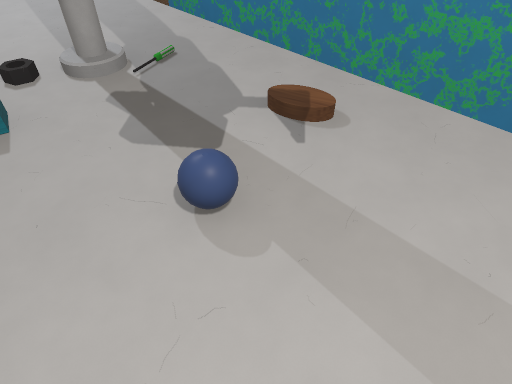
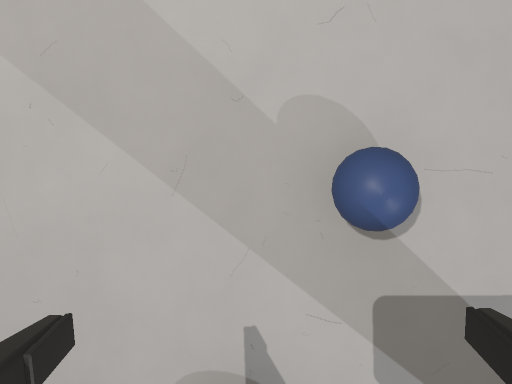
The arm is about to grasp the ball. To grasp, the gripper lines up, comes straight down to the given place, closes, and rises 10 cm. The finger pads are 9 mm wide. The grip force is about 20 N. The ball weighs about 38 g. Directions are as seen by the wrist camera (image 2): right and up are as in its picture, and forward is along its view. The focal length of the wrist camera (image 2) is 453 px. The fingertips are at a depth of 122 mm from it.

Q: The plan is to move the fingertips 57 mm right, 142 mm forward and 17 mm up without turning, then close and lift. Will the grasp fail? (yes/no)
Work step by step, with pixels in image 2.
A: Open fingertips: (268, 227) and (449, 223)
Their height above the table: 29 mm
Way in: clear.
The fingers overlap it by 15 mm from their tips.
They meet a corner or a slope.
That's too steep for friction to hold.
Answer: yes

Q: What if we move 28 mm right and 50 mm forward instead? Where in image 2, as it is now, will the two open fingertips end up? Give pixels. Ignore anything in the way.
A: (199, 288) and (476, 284)
